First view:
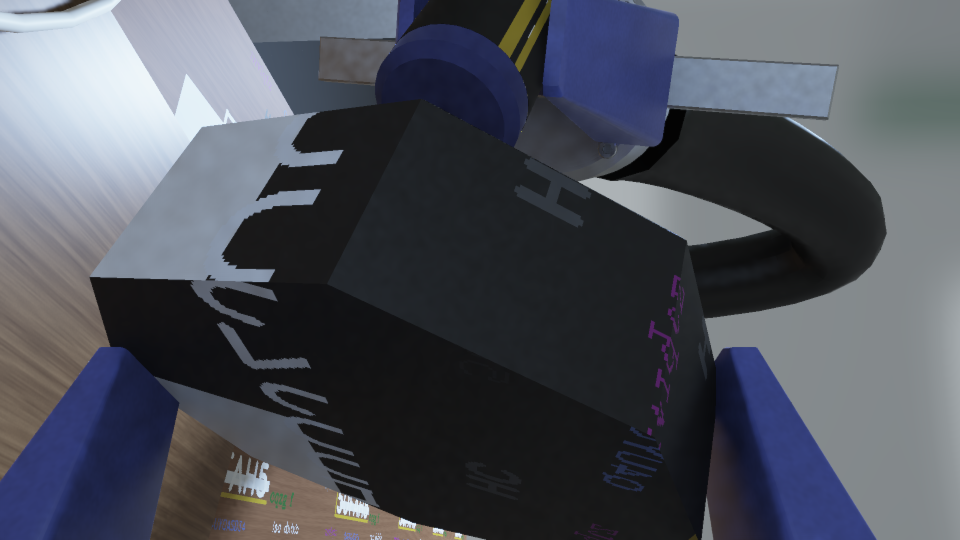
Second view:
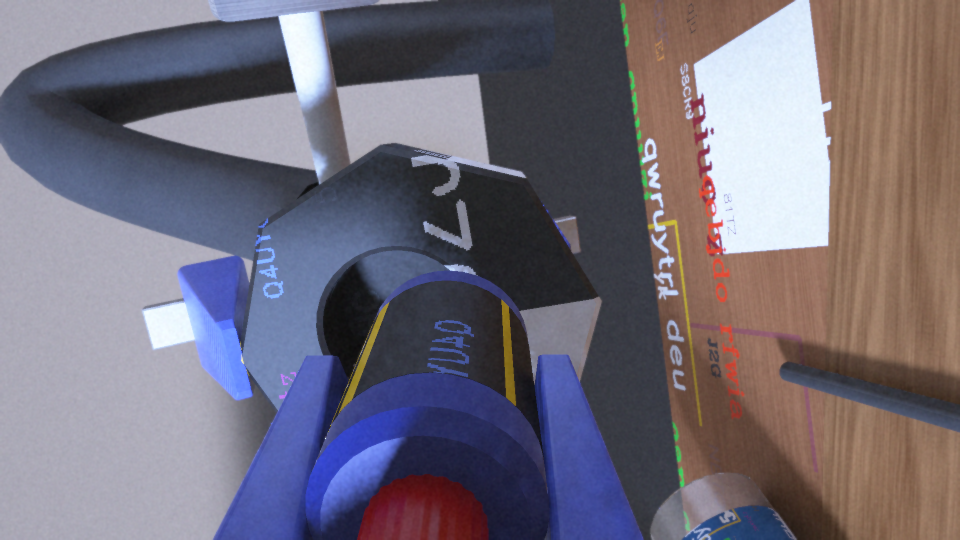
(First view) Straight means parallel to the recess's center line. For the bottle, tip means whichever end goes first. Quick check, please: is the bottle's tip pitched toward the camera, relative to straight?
Yes

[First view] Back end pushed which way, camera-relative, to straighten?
Toward the camera.

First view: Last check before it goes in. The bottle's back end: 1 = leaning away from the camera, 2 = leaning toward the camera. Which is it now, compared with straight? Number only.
1

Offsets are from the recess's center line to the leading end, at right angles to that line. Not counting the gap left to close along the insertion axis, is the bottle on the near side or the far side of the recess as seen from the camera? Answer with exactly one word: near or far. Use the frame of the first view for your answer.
near

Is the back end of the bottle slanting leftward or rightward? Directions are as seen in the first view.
It slants rightward.

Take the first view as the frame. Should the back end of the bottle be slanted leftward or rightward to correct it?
It should be slanted leftward.

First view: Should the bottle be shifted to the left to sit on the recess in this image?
No

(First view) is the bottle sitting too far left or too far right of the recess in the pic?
too far left

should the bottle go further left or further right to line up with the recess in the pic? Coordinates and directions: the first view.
further right
